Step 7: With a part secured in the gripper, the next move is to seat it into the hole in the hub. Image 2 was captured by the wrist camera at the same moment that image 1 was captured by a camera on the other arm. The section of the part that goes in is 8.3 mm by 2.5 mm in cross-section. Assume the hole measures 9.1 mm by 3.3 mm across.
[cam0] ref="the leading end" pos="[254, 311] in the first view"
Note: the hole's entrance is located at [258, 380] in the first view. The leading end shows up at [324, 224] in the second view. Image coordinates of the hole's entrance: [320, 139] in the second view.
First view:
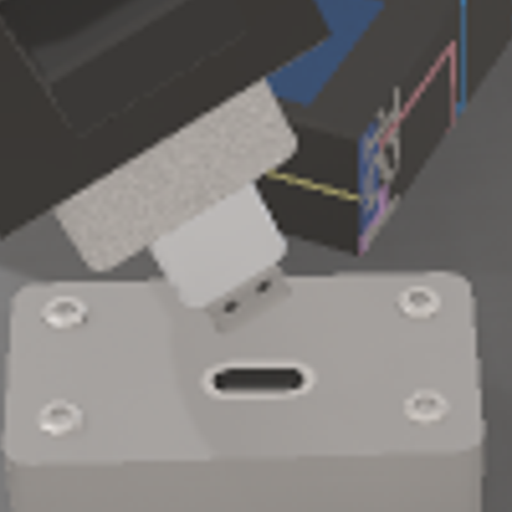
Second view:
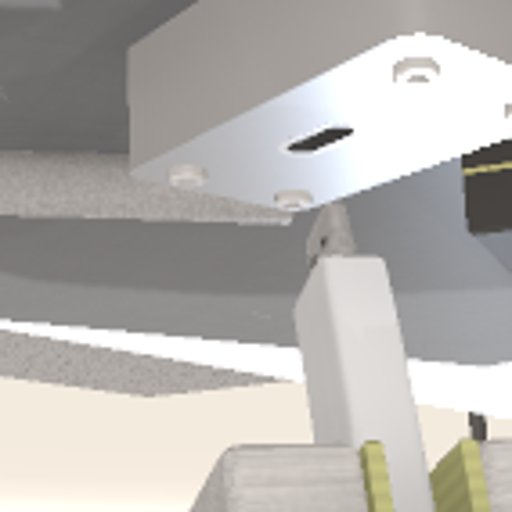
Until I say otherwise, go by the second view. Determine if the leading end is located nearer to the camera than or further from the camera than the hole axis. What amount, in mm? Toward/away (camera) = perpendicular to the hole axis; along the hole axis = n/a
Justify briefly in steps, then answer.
The second view: leading end at [324, 224], hole at [320, 139]
The first view: leading end at [254, 311], hole at [258, 380]
Let g be the gap along the axis, d the offset away from the second view's camera, and s the offset to the right in the second view
s ≈ 0.0 mm
In the second view it looks 8.6 mm out along the axis: 0.94 g + 0.34 d = 8.6
In the first view it looks -0.1 mm across the axis (right is positive): 0.76 d - 0.65 s = -0.1
Solving: g = 9.2 mm, d = -0.1 mm
Final answer: Nearer, 0.1 mm

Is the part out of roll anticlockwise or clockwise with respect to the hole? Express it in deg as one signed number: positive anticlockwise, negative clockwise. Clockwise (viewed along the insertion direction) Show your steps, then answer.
Across its leading end, its midline runs from [313, 224] to [336, 224]
Matched to the hole, that would run from [315, 221] to [334, 227]
So it's rolled about 23° anticlockwise
Final answer: +23

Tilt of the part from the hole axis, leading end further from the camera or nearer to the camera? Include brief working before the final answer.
If it were straight, the part would be seen about 74° from end-on
It's seen about 57° from end-on
Its back end leans 74 - 57 = 17° nearer to the camera, so its leading end points further from the camera
Final answer: Further

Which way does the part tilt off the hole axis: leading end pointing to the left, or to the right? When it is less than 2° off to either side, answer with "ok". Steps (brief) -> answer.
Leading end at [324, 224]
20 mm back along its center line: [359, 402]
If it were straight, that would be at [329, 422]
The difference has a component of 30.1 px to the right
At about 10.37 px/mm, that's 30.1 / 10.37 = 2.9 mm
Its back end leans asin(2.9 / 20) = 8° that way, so its leading end points to the left
Final answer: Left

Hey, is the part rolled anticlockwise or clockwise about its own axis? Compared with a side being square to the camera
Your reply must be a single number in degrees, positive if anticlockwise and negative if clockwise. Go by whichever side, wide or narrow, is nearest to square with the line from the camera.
-23
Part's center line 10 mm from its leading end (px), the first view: [216, 244]
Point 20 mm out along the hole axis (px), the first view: [250, 225]
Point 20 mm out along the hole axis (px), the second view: [327, 330]
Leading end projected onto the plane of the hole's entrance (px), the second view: [320, 139]
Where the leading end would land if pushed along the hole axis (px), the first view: [258, 380]
